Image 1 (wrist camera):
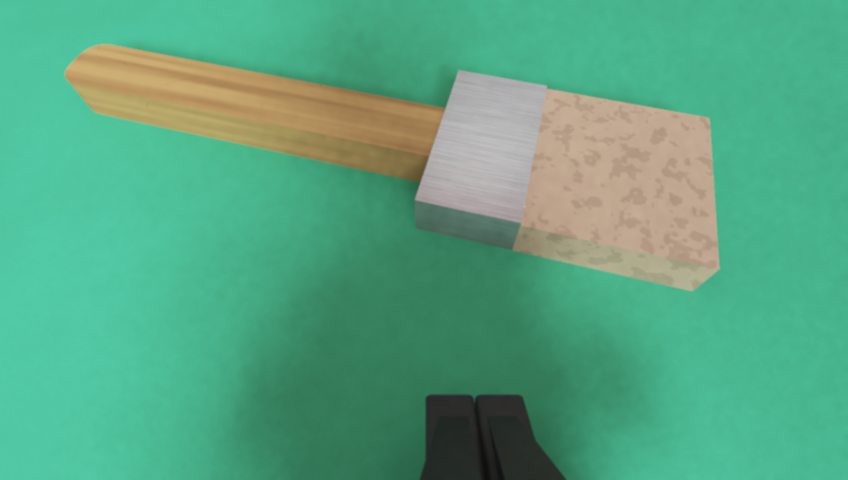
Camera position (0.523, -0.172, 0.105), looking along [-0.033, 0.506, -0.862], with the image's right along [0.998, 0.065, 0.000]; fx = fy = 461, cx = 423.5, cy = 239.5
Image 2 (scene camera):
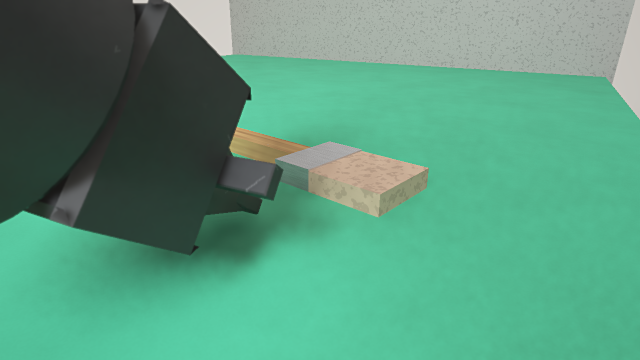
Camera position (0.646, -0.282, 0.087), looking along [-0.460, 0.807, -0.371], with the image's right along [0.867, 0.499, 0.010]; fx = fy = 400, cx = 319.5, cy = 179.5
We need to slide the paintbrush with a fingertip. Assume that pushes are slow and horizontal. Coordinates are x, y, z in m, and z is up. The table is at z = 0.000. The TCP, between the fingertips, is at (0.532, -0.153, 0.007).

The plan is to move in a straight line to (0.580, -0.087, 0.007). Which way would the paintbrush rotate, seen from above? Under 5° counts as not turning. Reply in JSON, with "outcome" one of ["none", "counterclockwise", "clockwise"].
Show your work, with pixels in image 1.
The push goes from (473, 408) to (654, 165).
In image 1, it goes mostly up.
The center of mass is at (433, 145).
The push's line passes right of the center of mass.
Pushing up, right of the center of mass, turns it counterclockwise.
Answer: {"outcome": "counterclockwise"}
